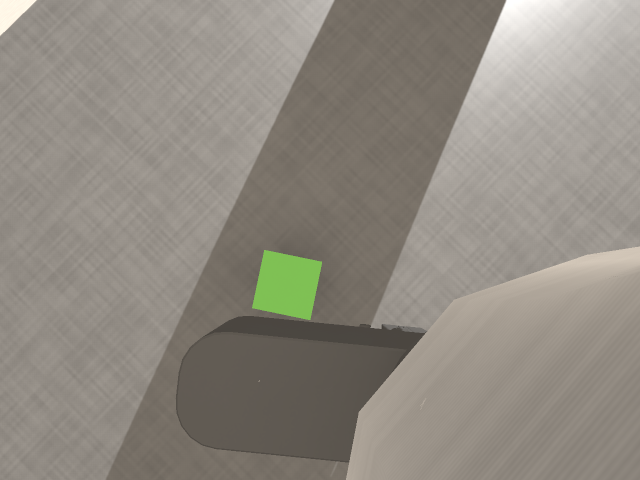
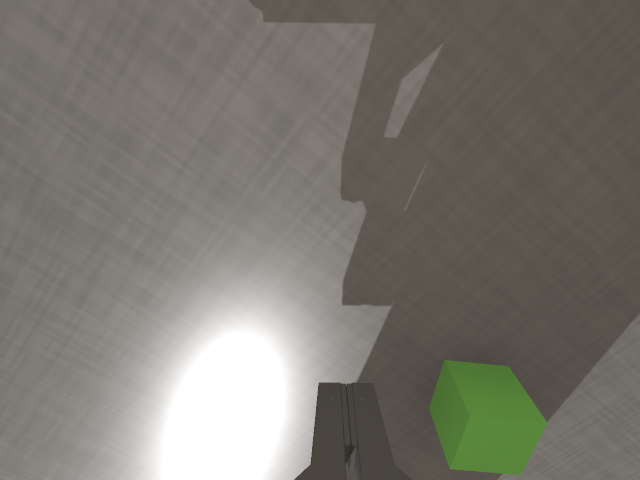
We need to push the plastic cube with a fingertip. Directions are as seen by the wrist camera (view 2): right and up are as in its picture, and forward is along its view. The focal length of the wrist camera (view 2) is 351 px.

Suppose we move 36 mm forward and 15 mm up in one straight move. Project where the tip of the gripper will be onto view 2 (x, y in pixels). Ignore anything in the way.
(340, 328)

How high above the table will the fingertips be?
-15 mm

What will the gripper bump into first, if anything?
The table

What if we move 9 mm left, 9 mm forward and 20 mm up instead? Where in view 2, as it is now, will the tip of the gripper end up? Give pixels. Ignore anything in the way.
(319, 333)

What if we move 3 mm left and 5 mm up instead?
(335, 381)

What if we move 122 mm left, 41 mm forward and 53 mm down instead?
(84, 467)
